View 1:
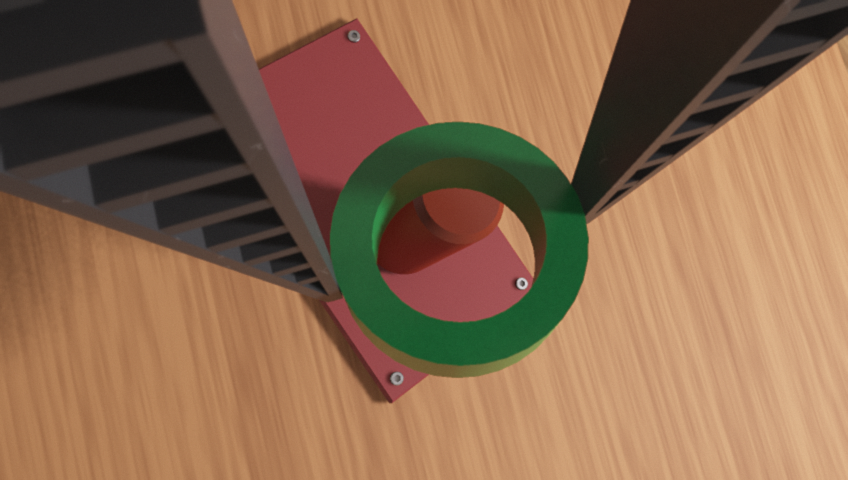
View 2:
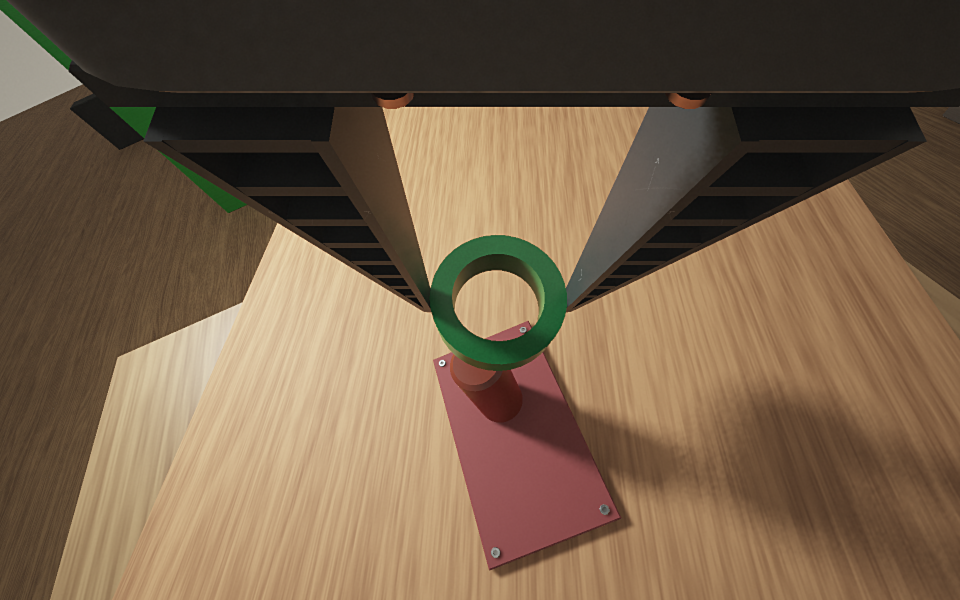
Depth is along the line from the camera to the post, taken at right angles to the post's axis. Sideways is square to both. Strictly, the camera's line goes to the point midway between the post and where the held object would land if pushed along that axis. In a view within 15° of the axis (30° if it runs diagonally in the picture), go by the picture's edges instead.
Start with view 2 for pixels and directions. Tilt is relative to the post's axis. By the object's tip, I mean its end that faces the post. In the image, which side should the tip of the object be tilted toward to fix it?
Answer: Right

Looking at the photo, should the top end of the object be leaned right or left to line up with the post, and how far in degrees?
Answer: Left, 7°

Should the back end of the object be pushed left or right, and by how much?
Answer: Left, 7°

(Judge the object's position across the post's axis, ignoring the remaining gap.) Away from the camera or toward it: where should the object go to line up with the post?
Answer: Toward it

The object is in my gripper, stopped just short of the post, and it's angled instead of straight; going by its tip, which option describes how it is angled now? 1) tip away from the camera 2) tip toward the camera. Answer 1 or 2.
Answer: 1

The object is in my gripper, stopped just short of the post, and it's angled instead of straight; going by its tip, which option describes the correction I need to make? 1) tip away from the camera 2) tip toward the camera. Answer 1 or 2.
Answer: 2

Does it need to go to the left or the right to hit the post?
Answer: left

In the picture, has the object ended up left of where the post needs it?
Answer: No
